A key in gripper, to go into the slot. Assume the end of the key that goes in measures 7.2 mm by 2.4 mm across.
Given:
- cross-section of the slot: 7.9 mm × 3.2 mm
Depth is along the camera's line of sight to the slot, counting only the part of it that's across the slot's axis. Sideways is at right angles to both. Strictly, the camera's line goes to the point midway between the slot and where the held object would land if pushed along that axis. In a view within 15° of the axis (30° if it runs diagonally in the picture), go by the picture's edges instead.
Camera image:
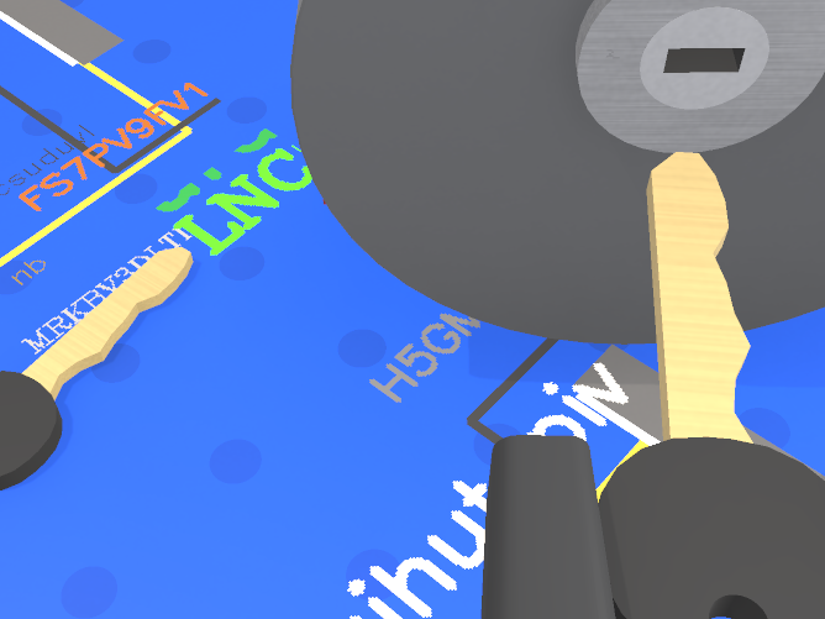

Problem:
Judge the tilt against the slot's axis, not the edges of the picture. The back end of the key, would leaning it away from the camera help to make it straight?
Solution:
Yes
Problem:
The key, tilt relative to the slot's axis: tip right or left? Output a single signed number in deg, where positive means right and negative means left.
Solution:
+3.3
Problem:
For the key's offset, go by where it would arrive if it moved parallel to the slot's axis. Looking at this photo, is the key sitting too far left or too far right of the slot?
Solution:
It's sitting too far left.
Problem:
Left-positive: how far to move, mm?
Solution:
-4 mm
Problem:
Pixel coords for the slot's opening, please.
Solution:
[703, 60]
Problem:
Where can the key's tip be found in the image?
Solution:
[684, 162]
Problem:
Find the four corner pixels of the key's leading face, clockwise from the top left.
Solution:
[676, 151], [698, 153], [693, 172], [671, 170]
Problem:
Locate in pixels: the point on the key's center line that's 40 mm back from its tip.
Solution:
[721, 520]
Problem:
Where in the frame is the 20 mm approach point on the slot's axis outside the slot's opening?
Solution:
[735, 196]
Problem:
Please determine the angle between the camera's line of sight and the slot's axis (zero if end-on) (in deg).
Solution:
40.2 deg
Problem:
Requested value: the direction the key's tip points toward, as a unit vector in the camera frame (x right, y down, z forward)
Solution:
[0.11, -0.77, 0.63]
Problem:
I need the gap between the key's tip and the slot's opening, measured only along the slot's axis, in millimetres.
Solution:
15 mm
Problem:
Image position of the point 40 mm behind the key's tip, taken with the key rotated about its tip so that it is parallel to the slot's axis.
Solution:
[758, 533]
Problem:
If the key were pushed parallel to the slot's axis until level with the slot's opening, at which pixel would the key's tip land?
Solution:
[664, 59]
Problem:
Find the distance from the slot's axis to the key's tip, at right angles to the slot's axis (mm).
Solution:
4 mm
